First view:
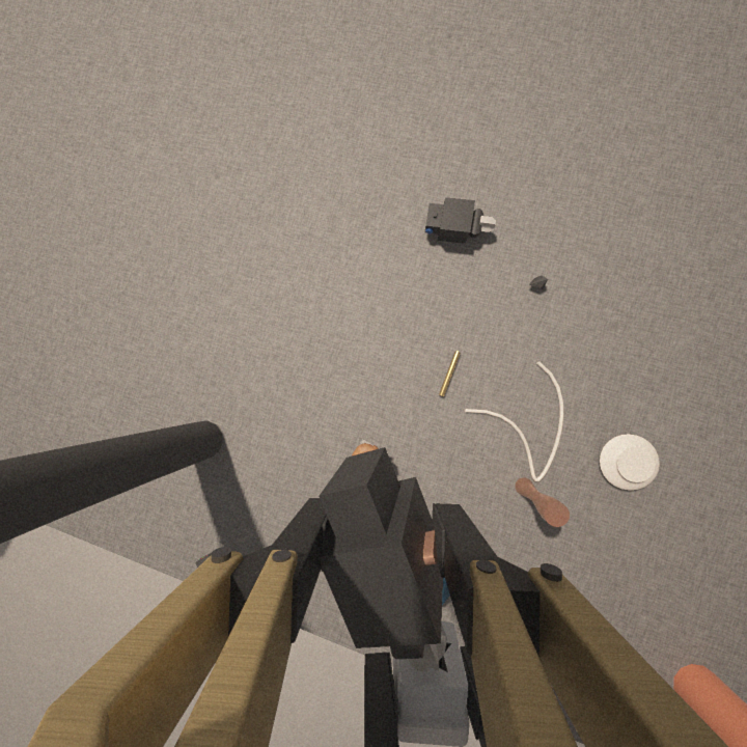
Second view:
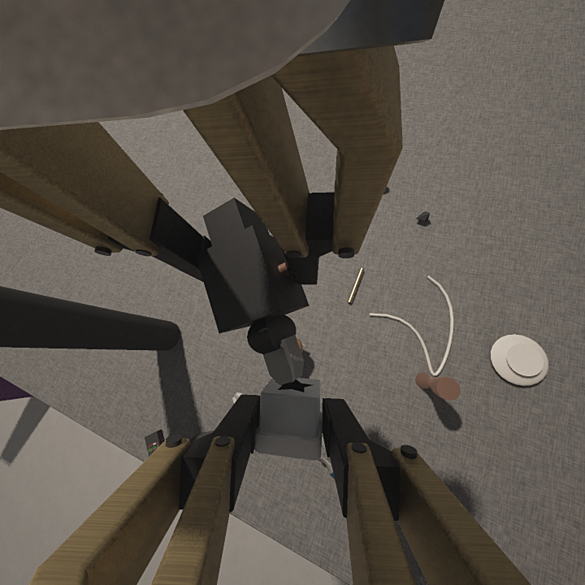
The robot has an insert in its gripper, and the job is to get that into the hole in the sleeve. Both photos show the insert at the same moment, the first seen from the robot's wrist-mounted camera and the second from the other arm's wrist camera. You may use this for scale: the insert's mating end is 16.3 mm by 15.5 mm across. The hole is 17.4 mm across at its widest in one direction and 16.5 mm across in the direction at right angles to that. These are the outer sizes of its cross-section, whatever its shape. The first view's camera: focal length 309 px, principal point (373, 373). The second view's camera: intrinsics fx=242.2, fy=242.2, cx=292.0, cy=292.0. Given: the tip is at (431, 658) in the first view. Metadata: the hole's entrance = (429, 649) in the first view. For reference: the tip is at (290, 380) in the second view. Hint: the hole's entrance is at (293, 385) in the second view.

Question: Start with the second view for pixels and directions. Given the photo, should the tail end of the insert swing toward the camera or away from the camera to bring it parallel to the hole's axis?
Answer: toward

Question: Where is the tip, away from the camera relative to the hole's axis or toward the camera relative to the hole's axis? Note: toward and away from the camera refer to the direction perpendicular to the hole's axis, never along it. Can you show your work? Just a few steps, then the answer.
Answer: The second view: tip at (290, 380), hole at (293, 385)
The first view: tip at (431, 658), hole at (429, 649)
Let g be the gap along the axis, d the offset away from the second view's camera, and s the offset to the right in the second view
s ≈ -1.5 mm
In the second view it looks 2.0 mm out along the axis: 0.95 g + 0.3 d = 2.0
In the first view it looks -2.5 mm out along the axis: 0.65 g + 0.72 d + 0.24 s = -2.5
Solving: g = 4.3 mm, d = -6.8 mm
So: toward

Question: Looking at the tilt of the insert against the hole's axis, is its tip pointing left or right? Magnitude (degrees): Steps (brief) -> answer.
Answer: Tip at (290, 380)
50 mm back along its center line: (255, 274)
If it were straight, that would be at (294, 267)
The difference has a component of 40.0 px left
At about 2.18 px/mm, that's 40.0 / 2.18 = 18.3 mm
Its tail end leans asin(18.3 / 50) = 21° that way, so its tip points right
So: right, 21°

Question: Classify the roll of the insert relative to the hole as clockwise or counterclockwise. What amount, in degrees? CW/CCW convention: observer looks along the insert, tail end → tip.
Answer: clockwise, 12°

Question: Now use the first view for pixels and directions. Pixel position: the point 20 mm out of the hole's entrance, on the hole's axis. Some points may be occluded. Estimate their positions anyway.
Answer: (432, 606)

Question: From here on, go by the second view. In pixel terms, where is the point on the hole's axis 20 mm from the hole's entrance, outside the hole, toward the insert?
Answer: (295, 342)

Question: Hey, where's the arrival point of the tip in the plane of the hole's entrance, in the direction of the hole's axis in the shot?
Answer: (289, 390)

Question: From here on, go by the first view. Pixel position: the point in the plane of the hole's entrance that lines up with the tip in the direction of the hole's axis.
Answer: (430, 668)
